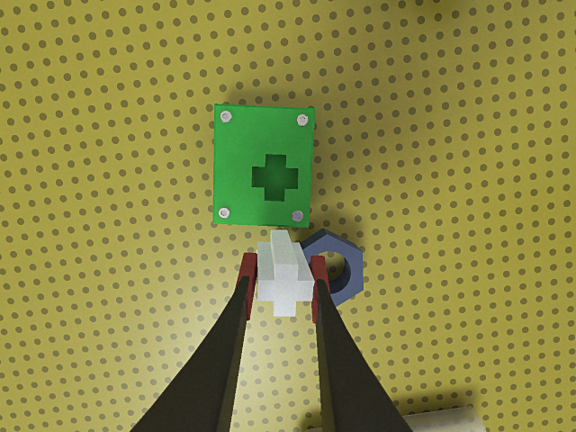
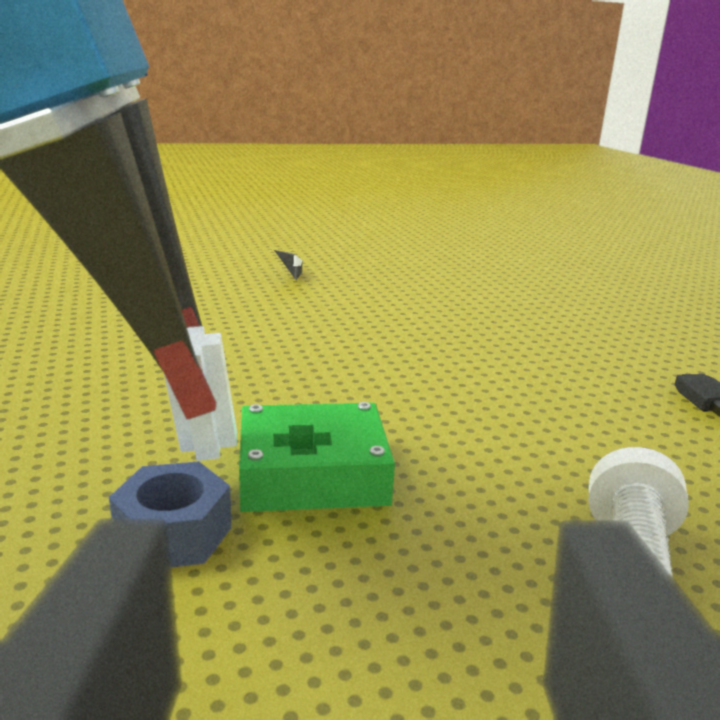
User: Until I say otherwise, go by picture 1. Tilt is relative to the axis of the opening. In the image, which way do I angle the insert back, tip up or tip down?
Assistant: Tip down
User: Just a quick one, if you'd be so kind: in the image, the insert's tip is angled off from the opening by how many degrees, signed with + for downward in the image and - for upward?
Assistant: -6°
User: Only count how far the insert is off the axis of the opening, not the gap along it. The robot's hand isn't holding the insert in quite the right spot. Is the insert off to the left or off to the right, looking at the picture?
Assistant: It's off to the right.
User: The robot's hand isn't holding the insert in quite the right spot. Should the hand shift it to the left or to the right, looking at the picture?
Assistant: It should shift it to the left.
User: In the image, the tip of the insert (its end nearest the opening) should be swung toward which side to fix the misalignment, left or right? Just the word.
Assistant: right
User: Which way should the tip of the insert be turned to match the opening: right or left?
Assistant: Right
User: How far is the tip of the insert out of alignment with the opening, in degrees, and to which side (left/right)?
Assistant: 5 degrees, left
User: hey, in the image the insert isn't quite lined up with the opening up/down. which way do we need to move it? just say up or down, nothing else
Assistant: up
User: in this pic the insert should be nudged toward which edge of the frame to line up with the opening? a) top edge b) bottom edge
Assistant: a
